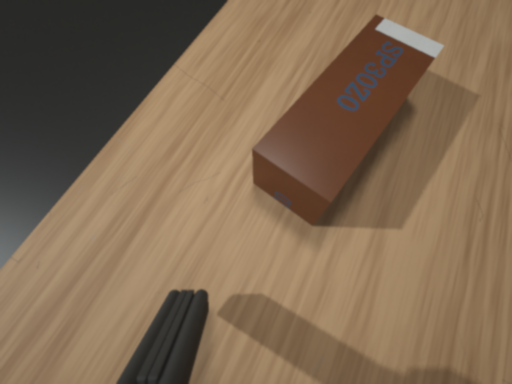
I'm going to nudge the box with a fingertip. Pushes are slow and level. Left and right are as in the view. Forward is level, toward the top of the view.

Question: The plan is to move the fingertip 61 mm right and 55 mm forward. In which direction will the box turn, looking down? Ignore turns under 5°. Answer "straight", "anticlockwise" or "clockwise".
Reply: anticlockwise

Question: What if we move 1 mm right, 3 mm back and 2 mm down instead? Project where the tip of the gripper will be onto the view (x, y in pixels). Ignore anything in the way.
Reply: [192, 309]

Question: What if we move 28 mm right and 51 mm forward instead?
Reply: [260, 181]

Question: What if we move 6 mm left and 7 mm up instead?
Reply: [167, 302]
